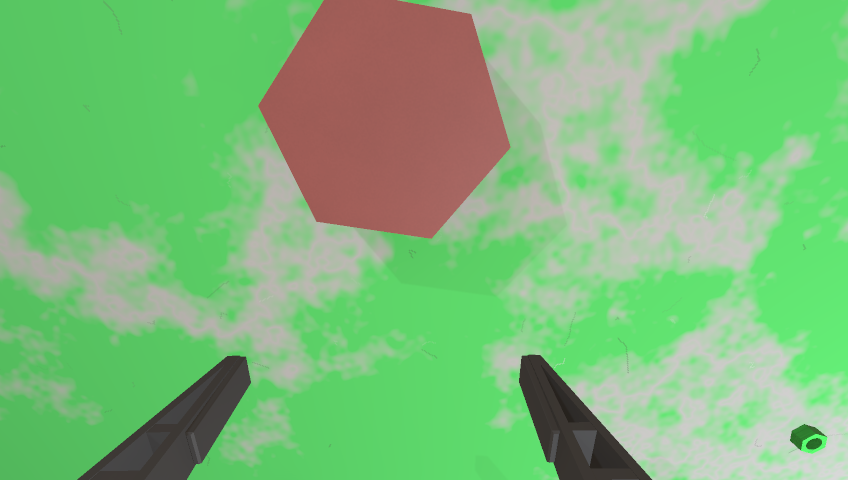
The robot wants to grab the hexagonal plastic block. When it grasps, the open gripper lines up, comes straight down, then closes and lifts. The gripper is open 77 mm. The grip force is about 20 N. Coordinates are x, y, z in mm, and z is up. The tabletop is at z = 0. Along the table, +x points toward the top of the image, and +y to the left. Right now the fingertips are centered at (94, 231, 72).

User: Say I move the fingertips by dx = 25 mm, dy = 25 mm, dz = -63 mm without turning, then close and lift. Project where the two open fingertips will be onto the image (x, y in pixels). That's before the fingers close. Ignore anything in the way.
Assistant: (243, 219) and (427, 219)

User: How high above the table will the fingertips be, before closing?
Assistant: 10 mm

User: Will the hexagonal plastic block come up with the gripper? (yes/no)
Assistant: no
